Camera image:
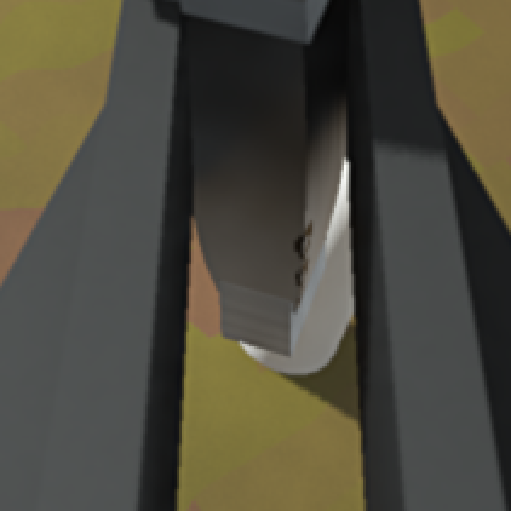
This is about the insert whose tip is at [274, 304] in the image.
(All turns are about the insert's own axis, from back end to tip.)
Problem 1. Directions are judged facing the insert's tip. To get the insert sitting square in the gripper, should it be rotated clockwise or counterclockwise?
Clockwise
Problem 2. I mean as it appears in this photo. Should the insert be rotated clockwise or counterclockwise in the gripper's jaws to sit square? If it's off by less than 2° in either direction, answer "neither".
Counterclockwise
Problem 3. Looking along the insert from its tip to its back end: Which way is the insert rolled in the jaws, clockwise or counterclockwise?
Counterclockwise
